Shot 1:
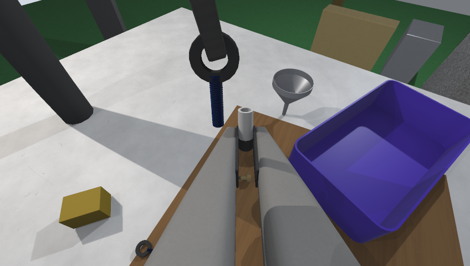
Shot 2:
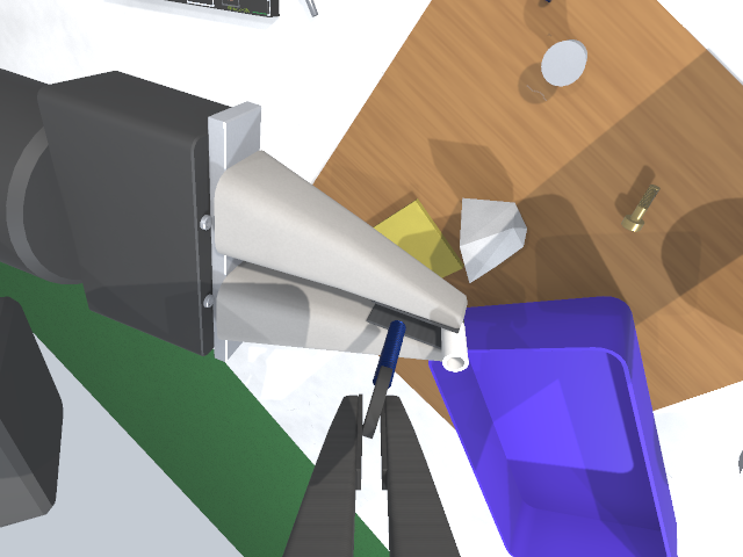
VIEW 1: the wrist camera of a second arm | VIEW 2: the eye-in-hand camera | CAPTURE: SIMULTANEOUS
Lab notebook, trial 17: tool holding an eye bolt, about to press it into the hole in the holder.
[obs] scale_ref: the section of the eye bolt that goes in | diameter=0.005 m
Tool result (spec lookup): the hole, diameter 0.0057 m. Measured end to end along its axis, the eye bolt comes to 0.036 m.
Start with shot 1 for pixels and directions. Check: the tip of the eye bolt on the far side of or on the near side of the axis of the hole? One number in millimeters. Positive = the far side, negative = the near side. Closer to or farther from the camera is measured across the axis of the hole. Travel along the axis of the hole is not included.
-21
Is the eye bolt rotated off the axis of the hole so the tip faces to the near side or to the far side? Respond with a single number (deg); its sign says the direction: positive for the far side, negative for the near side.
8
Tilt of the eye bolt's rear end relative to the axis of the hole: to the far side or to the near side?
near side
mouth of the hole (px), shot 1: (245, 109)
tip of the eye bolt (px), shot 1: (218, 124)
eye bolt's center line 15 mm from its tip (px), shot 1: (216, 92)
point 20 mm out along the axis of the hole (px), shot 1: (245, 70)
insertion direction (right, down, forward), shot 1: [0.03, 0.87, 0.49]
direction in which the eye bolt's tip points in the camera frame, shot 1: [0.00, 0.80, 0.60]
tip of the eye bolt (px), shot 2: (397, 326)
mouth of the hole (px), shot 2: (455, 362)
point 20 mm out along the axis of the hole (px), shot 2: (459, 415)
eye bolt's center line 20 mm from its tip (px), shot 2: (383, 377)
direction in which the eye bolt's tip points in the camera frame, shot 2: [0.23, -0.58, 0.78]
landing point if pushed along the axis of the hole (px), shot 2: (398, 321)
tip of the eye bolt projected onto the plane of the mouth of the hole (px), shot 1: (218, 129)
